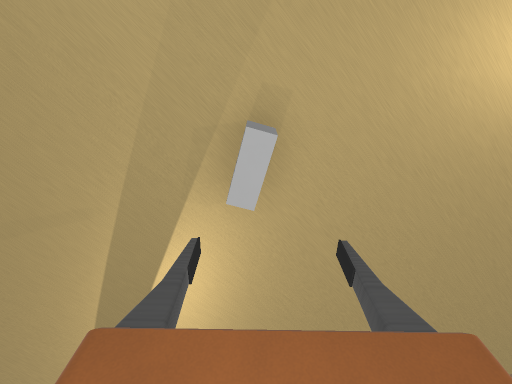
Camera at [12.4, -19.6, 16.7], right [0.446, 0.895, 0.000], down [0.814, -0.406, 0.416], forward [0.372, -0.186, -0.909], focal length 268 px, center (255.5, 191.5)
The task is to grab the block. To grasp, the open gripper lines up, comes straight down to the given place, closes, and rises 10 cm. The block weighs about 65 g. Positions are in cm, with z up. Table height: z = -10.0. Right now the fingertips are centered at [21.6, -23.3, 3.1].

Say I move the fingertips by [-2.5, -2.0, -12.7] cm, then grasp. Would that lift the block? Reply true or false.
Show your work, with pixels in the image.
Open fingertips: [194, 160] and [276, 162]
Their height above the table: 0.4 cm
Way in: clear.
The fingers overlap it by 2.8 cm from their tips.
Width at the pads: 2.9 cm
Once gripped, the pads press on it about 5° from head-on.
Weight: about 65 g
Center of mass: [250, 166], 0.1 cm horizontally from the middle of where it's gripped
The pads can hold that.
Answer: true

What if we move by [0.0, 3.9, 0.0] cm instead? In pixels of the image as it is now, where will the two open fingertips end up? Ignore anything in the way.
[257, 220] and [399, 223]

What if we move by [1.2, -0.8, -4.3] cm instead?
[210, 227] and [317, 229]

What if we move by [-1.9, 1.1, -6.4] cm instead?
[214, 173] and [320, 175]

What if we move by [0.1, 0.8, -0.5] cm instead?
[213, 237] and [347, 239]

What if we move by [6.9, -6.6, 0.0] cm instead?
[174, 344] and [285, 346]

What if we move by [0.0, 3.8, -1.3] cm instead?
[255, 210] and [387, 213]

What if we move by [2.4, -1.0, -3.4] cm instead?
[213, 245] and [322, 247]

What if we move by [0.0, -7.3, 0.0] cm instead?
[105, 285] and [232, 287]
